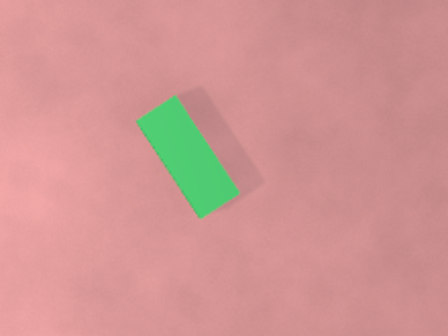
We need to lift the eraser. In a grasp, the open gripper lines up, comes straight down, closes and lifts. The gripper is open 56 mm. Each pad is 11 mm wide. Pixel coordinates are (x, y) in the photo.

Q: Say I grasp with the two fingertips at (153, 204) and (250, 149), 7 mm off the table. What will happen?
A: It's held firmly, and lifts cleanly.
